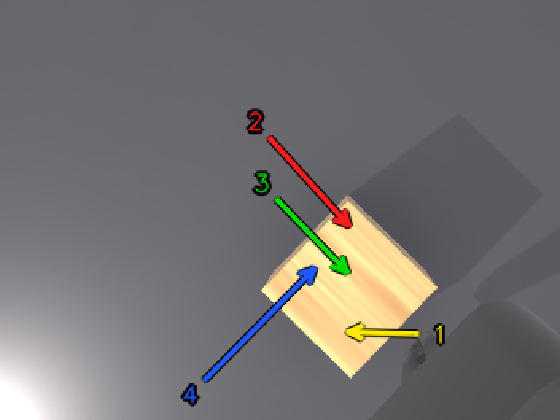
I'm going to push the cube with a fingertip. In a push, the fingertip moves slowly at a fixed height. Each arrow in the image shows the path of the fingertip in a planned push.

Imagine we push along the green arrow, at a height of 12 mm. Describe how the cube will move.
It slides along with almost no turn.
